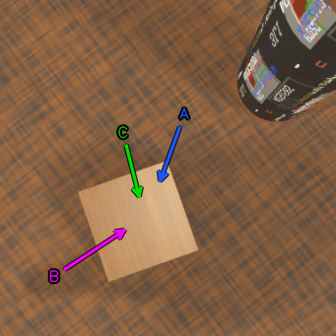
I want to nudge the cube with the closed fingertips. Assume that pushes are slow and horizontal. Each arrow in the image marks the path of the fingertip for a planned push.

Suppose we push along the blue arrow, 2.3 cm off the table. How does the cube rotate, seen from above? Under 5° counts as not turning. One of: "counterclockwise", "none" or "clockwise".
none
